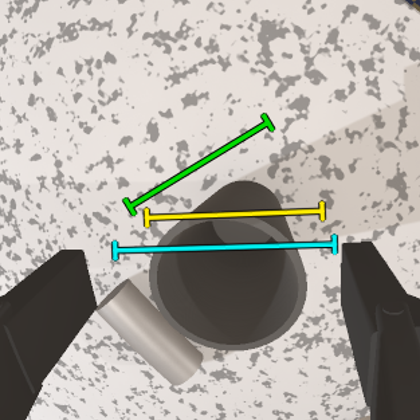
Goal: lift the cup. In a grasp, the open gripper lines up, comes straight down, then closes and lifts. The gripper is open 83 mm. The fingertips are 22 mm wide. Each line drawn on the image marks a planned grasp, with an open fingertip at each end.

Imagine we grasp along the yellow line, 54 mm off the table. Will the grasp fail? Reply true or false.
false
